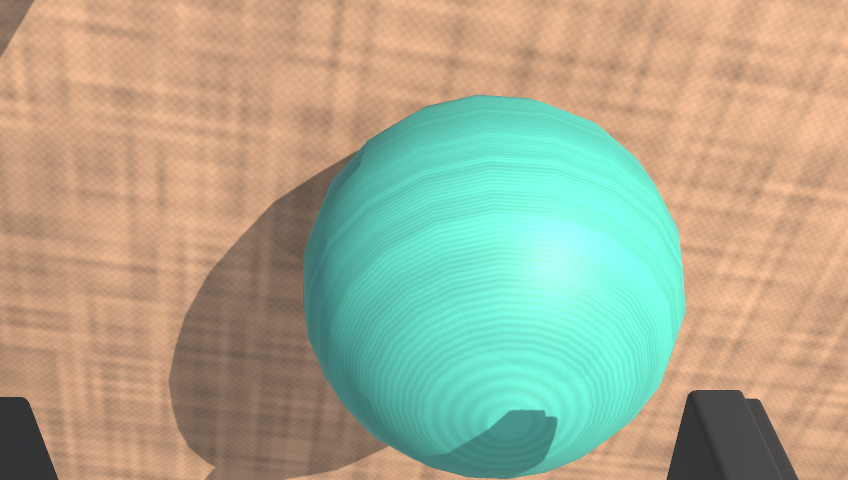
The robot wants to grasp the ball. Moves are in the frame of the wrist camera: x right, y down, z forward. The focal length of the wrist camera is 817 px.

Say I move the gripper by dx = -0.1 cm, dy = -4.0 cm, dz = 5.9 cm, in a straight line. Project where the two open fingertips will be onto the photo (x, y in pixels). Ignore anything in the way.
[184, 184] and [576, 181]

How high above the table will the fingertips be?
2.1 cm

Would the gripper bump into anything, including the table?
Yes
